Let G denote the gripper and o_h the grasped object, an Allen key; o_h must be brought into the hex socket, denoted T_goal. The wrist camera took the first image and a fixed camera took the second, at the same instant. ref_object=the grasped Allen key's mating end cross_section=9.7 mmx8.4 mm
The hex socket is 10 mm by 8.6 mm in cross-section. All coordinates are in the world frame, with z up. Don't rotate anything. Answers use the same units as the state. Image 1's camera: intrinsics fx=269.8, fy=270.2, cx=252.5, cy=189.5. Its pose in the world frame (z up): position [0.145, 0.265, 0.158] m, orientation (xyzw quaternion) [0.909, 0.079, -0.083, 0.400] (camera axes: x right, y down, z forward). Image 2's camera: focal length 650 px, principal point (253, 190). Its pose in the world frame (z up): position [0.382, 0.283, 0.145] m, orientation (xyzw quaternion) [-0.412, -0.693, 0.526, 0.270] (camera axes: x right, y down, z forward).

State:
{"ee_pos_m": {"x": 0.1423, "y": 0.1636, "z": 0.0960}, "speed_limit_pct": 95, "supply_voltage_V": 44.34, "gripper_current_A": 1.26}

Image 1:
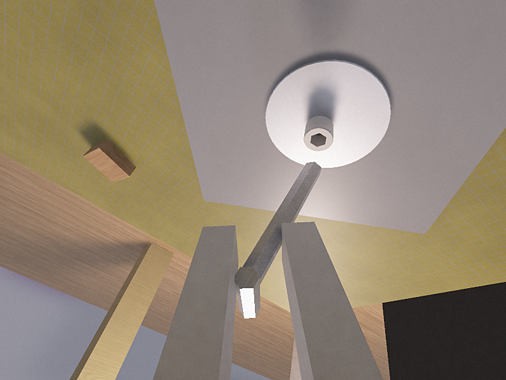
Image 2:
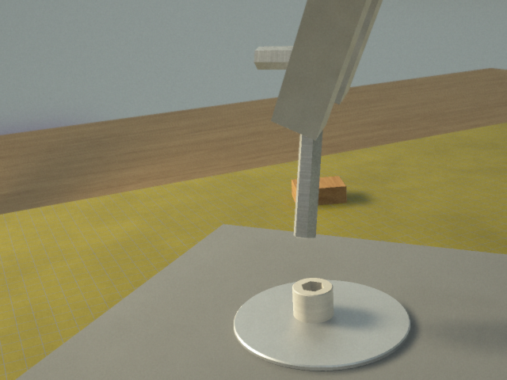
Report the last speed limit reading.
95%

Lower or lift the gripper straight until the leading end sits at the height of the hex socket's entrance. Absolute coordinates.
{"x": 0.1423, "y": 0.1636, "z": 0.0750}
